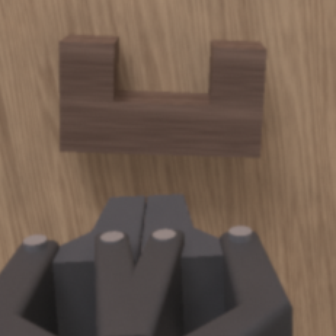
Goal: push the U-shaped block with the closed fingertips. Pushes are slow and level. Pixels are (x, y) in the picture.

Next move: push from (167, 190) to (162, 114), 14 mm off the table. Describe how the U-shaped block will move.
It slides along with almost no turn.
